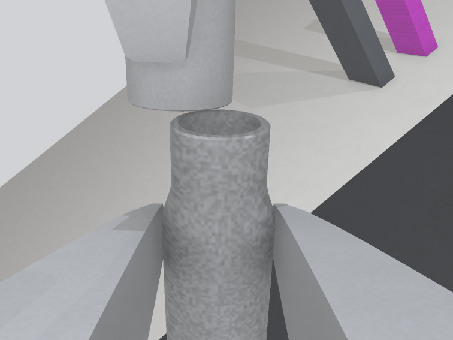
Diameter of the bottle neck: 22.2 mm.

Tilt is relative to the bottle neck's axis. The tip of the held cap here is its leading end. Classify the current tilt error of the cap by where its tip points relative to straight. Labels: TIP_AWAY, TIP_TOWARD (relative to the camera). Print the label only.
TIP_TOWARD
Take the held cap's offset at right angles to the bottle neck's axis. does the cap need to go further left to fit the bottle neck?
no
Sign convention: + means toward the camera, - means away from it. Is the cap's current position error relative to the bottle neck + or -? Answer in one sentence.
The error is -.
